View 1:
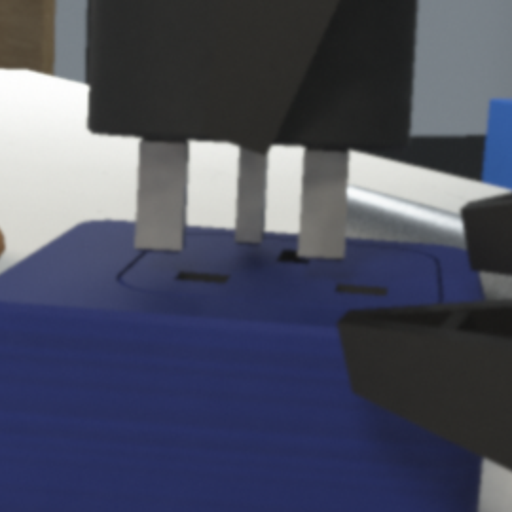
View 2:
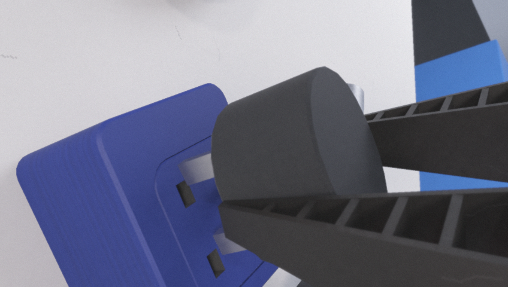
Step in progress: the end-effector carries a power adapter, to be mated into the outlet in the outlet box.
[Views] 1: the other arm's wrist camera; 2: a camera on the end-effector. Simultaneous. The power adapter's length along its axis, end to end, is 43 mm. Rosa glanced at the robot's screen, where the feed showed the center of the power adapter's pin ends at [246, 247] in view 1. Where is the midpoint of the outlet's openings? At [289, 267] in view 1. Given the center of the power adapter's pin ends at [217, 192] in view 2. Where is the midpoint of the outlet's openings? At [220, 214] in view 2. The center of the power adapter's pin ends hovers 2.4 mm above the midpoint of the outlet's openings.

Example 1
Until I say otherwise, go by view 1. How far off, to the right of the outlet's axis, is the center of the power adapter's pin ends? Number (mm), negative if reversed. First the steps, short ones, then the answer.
Tip at [246, 247], outlet at [289, 267]
Gap along the axis ≈ 2.4 mm
Pushed straight in, it lands at [245, 264]
Its miss has a component of 44.5 px to the left
Scale that way ≈ 6.87 px/mm
Offset = 44.5 / 6.87 = 6.5 mm
Answer: -6.5
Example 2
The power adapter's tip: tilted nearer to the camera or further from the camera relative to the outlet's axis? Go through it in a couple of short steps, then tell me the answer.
If it were straight, the power adapter would be seen about 77° from end-on
It's seen about 84° from end-on
Its tail end leans 84 - 77 = 7° further from the camera, so its tip points nearer to the camera
Answer: Nearer
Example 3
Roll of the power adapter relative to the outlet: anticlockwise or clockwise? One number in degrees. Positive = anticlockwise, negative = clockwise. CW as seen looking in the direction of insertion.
4
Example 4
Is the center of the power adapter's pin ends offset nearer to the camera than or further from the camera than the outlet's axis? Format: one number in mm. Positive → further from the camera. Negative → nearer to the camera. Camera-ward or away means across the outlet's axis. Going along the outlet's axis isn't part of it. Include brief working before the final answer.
View 1: tip at [246, 247], outlet at [289, 267]
View 2: tip at [217, 192], outlet at [220, 214]
Let g be the gap along the axis, d the offset away from view 1's camera, and s the offset to the right in view 1
s ≈ -6.5 mm
In view 1 it looks 2.5 mm out along the axis: 0.97 g + 0.24 d = 2.5
In view 2 it looks -6.2 mm across the axis (down is positive): -0.43 d + 0.9 s = -6.2
Solving: g = 2.4 mm, d = 0.8 mm
Answer: 0.8
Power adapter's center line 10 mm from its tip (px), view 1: [249, 179]
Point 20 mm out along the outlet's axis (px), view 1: [297, 131]
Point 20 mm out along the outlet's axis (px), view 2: [274, 203]
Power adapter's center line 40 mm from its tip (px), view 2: [342, 155]
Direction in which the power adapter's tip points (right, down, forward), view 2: [-0.83, 0.29, 0.48]
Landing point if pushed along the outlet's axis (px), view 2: [211, 194]
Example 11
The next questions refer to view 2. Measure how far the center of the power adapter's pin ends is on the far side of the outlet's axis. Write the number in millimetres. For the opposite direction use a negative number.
-1.8
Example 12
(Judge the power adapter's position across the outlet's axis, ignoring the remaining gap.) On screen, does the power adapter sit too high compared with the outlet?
Yes
